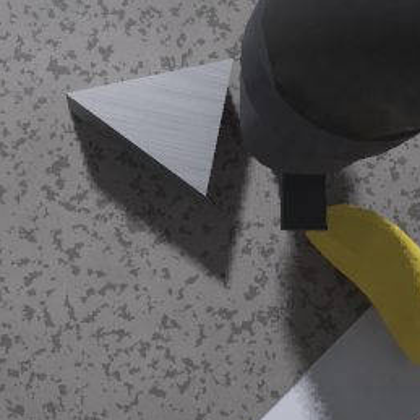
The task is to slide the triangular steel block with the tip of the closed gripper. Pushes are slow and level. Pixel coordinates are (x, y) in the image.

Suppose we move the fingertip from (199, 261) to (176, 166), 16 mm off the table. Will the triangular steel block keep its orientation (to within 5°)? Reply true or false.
false
